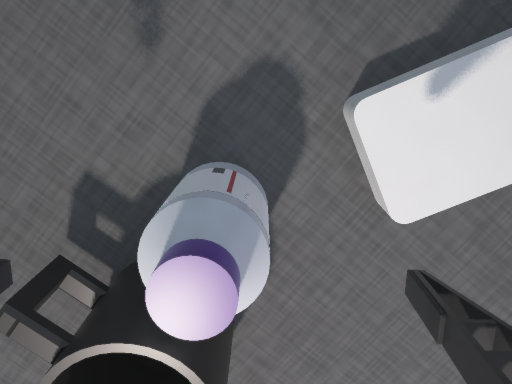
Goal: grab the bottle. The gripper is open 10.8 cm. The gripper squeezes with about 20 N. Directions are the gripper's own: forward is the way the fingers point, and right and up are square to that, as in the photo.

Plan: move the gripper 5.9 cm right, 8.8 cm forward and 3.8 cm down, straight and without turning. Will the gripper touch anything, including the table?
Yes
